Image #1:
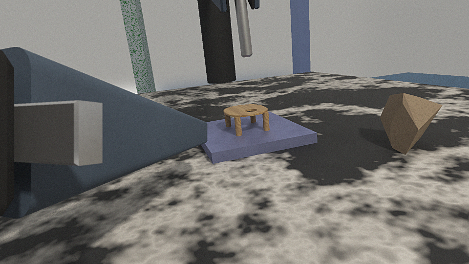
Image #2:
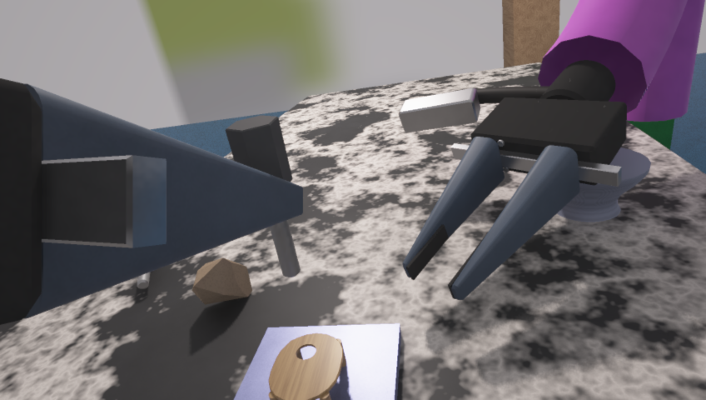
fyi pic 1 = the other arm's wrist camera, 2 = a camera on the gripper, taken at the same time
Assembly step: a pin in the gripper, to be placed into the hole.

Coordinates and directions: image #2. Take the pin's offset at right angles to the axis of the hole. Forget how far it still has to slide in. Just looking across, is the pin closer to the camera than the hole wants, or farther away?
farther away
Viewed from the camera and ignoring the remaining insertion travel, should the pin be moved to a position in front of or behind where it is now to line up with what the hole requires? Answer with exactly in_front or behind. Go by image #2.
in_front
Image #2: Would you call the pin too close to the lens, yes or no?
No
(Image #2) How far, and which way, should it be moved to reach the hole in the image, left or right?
3.9 mm left
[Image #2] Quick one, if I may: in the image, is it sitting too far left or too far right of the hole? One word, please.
right
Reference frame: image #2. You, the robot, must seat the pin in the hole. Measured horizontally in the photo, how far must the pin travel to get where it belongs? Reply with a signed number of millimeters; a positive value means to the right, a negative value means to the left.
-3.9 mm
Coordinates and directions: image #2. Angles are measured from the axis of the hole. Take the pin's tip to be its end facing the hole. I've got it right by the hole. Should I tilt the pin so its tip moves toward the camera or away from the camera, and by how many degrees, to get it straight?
Tip toward the camera, 2°
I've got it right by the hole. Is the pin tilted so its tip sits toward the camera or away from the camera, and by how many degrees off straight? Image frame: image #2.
Tip away from the camera, 2°
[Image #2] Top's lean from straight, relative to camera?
2° toward the camera.
